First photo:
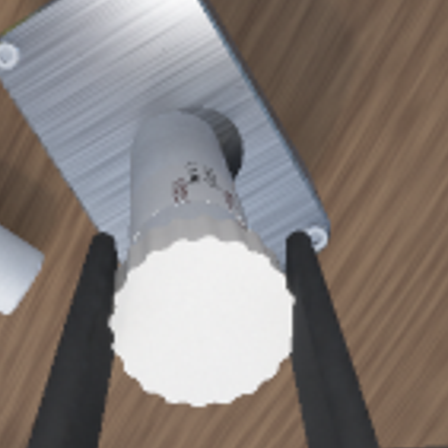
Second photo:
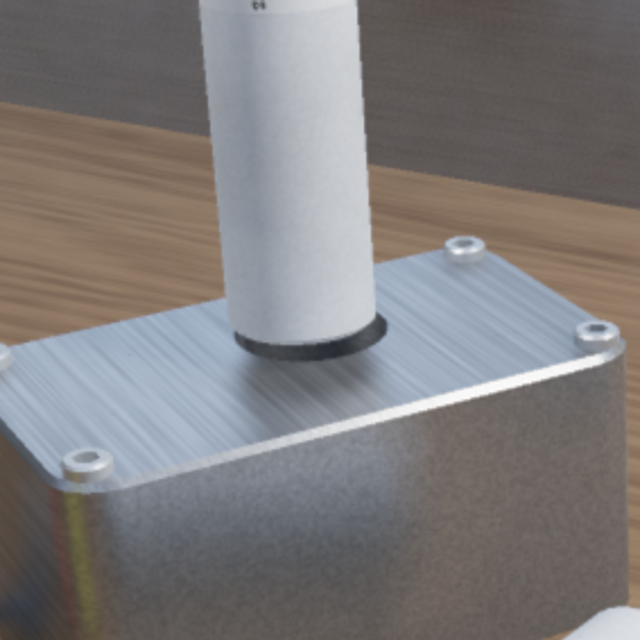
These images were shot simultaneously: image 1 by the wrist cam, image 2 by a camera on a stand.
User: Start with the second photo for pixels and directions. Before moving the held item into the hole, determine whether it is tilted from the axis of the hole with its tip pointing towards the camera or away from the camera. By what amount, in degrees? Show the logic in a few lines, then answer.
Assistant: If it were straight, the held item would be seen about 67° from end-on
It's seen about 71° from end-on
Its back end leans 71 - 67 = 4° away from the camera, so its tip points towards the camera
So: Towards, 4°
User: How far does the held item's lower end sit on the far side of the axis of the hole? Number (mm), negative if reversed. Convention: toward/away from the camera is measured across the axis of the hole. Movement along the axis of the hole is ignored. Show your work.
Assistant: The second photo: tip at (302, 322), hole at (311, 330)
The first photo: tip at (175, 154), hole at (197, 152)
Let g be the gap along the axis, d the offset away from the second photo's camera, and s the offset to the right in the second photo
s ≈ -1.2 mm
In the second photo it looks 1.3 mm out along the axis: 0.92 g + 0.39 d = 1.3
In the first photo it looks -5.3 mm across the axis (right is positive): 0.99 d + 0.14 s = -5.3
Solving: g = 3.6 mm, d = -5.2 mm
So: -5.2
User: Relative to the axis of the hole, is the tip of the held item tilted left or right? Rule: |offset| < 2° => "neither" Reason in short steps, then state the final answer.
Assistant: Tip at (302, 322)
30 mm back along its center line: (287, 125)
If it were straight, that would be at (286, 129)
The difference has a component of 2.0 px right
At about 6.99 px/mm, that's 2.0 / 6.99 = 0.3 mm
Its back end leans asin(0.3 / 30) = 1° that way, so its tip points left
So: neither
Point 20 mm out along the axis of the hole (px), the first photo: (196, 174)
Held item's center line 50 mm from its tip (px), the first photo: (186, 220)
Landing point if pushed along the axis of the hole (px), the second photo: (304, 344)
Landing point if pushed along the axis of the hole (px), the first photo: (175, 150)
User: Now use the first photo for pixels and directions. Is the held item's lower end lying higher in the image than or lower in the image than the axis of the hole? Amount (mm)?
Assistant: Higher, 0.5 mm
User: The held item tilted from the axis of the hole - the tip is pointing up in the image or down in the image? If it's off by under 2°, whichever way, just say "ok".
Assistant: ok
